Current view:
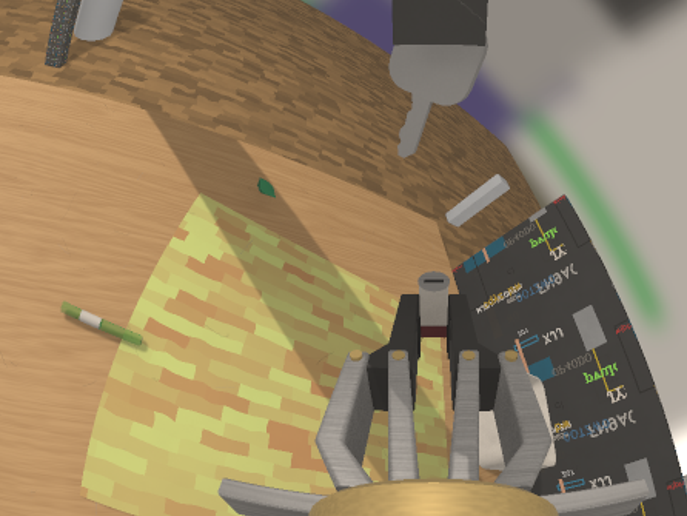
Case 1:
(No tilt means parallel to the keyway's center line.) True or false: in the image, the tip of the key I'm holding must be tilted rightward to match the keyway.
True

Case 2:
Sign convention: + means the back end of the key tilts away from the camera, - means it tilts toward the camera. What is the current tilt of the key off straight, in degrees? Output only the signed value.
-9

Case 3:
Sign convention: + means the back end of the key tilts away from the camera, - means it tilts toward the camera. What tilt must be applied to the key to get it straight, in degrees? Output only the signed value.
+9

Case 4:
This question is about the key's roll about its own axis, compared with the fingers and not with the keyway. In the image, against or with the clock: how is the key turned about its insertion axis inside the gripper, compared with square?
with the clock

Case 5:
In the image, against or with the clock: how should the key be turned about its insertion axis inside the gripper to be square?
against the clock

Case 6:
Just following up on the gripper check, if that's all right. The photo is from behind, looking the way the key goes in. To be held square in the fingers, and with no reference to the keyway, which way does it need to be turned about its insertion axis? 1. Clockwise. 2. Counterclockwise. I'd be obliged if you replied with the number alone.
2

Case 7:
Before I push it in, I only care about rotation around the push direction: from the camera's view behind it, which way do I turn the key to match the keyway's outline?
Counterclockwise

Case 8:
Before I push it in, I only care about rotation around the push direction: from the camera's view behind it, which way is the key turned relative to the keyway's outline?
Clockwise

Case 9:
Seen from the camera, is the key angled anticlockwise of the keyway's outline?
No

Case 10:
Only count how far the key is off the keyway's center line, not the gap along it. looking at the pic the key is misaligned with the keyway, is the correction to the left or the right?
to the right

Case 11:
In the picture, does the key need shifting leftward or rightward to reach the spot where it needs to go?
It needs shifting rightward.

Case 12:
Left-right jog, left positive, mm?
-11 mm
